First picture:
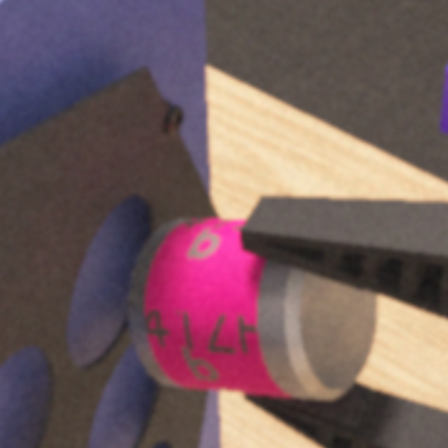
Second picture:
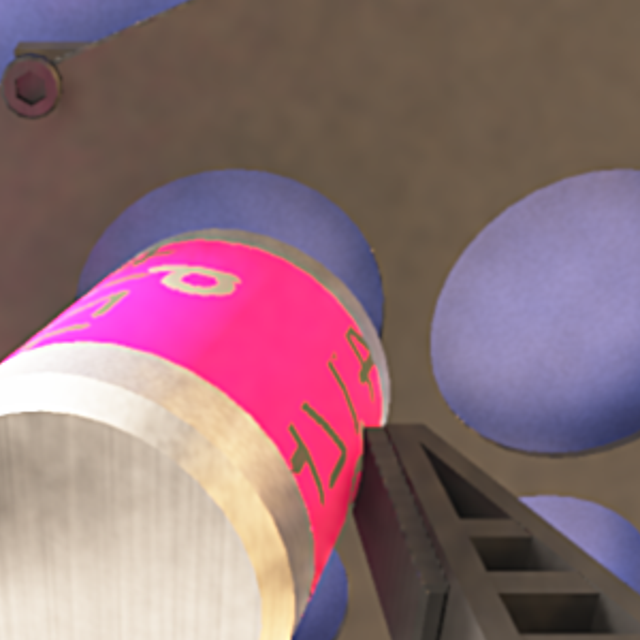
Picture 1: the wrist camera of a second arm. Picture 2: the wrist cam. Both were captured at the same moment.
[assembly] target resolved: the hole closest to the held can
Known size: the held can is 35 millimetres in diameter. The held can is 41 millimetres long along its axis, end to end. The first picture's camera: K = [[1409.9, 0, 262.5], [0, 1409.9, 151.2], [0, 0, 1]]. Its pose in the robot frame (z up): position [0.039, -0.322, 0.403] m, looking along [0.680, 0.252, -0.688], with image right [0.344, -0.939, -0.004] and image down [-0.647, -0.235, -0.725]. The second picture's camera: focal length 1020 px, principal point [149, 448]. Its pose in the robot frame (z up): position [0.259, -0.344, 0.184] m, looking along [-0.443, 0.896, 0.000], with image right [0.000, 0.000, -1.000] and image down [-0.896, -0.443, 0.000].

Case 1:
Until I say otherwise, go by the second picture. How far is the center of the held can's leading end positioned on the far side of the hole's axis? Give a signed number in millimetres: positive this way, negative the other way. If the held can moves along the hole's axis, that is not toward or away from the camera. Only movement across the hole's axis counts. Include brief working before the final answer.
The second picture: leading end at [238, 373], hole at [228, 325]
The first picture: leading end at [172, 301], hole at [113, 281]
Let g be the gap along the axis, d the offset away from the second picture's camera, and s the offset to the right in the second picture
s ≈ 0.1 mm
In the second picture it looks 5.6 mm out along the axis: 0.4 g + 0.92 d = 5.6
In the first picture it looks 13.2 mm out along the axis: 0.93 g - 0.16 d + 0.33 s = 13.2
Solving: g = 14.1 mm, d = -0.1 mm
Answer: -0.1

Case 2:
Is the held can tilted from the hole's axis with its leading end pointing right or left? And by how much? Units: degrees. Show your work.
Leading end at [238, 373]
30 mm back along its center line: [133, 509]
If it were straight, that would be at [263, 522]
The difference has a component of 127.0 px left
At about 11.15 px/mm, that's 127.0 / 11.15 = 11.4 mm
Its back end leans asin(11.4 / 30) = 22° that way, so its leading end points right
Answer: right, 22°
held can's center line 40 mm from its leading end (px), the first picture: [336, 309]
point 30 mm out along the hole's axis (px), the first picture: [241, 325]
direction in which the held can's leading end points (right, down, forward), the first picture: [-0.84, 0.02, 0.54]
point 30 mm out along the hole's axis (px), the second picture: [248, 444]
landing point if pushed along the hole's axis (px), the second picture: [229, 324]
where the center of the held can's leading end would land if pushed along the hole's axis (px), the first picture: [114, 281]
